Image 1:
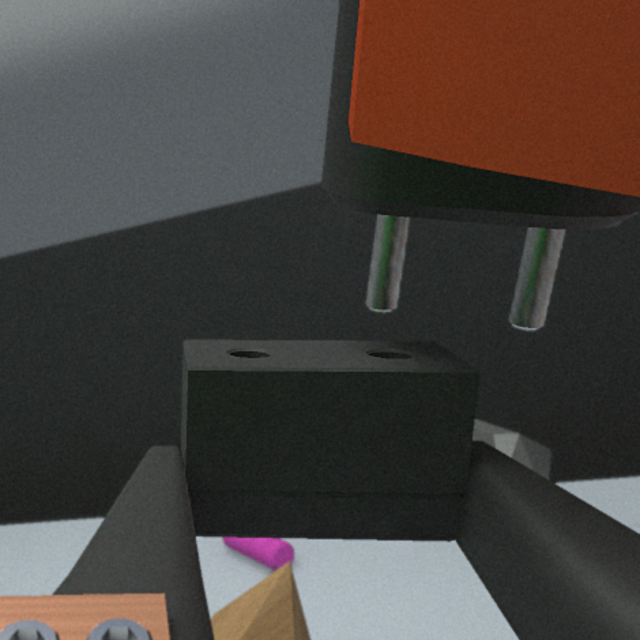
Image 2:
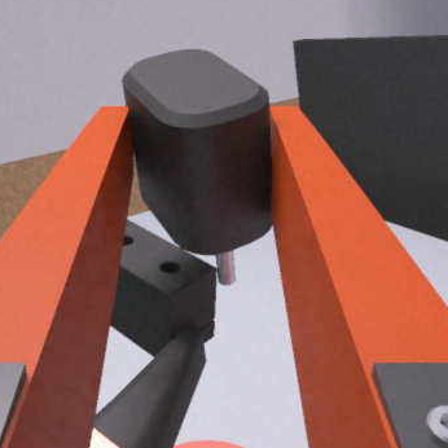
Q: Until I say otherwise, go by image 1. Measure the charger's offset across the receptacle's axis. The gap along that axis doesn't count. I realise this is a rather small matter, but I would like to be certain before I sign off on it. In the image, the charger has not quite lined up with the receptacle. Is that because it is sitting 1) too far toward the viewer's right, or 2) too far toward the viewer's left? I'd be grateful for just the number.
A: 1
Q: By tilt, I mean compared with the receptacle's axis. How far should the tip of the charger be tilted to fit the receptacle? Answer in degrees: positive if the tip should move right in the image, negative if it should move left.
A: +3°
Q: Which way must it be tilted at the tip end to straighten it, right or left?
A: right
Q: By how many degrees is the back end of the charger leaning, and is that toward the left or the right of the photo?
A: 3°, toward the right.
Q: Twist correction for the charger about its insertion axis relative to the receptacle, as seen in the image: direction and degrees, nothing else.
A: counterclockwise 21°
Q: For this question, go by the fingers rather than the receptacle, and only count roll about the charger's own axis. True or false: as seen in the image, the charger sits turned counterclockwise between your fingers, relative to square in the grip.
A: True
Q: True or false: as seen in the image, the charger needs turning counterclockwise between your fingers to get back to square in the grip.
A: False
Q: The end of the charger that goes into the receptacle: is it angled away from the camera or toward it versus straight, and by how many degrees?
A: Away from the camera, 9°
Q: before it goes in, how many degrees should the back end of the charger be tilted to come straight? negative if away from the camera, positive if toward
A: -9°
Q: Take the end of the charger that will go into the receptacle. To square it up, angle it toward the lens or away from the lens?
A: Toward the lens
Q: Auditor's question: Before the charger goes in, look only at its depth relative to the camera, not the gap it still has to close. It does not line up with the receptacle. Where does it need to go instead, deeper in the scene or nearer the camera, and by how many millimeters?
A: Nearer the camera, 9.9 mm
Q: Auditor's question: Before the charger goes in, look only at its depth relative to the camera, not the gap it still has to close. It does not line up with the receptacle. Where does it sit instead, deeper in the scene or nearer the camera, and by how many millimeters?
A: Deeper in the scene, 9.9 mm
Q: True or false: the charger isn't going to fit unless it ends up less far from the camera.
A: True
